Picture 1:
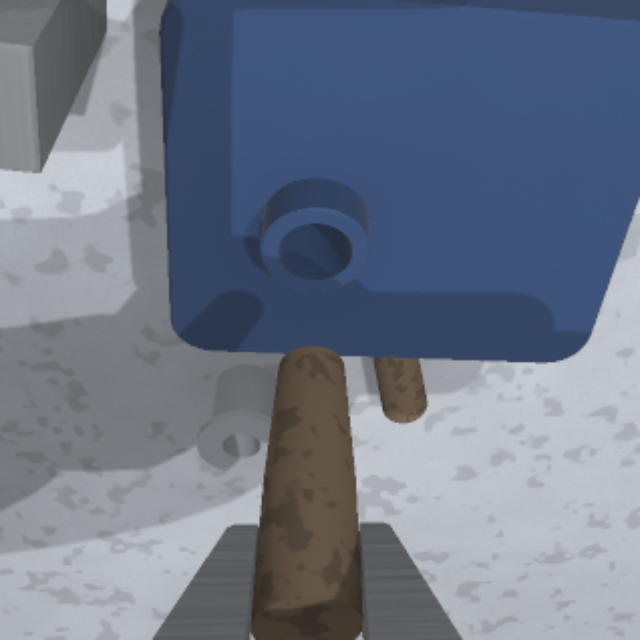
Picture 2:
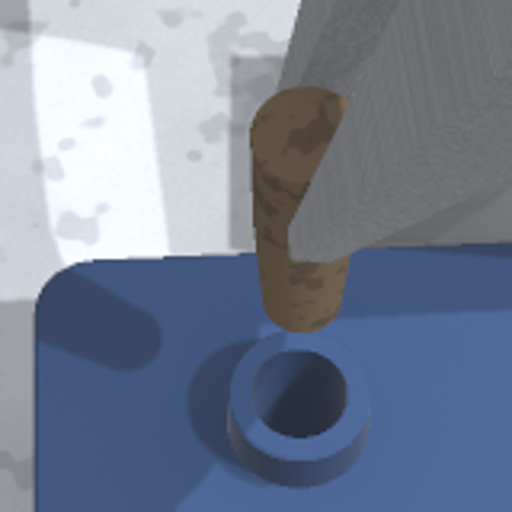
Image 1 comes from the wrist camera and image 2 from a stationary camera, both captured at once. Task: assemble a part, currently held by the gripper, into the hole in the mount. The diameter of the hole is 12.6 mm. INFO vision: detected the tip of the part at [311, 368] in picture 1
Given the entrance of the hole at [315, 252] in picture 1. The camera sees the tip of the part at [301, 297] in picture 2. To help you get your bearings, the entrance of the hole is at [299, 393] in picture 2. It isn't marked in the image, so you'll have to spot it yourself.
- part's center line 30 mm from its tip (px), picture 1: [308, 567]
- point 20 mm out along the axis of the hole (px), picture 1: [313, 340]
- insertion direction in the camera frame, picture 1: [-0.06, -0.57, 0.82]
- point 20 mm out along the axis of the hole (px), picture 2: [301, 320]
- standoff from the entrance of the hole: 25 mm
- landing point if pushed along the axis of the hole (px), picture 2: [298, 391]
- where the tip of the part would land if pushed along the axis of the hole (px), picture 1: [314, 252]

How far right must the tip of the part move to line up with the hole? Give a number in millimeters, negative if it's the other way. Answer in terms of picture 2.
0

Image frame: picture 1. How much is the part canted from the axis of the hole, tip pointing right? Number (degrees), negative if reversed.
0
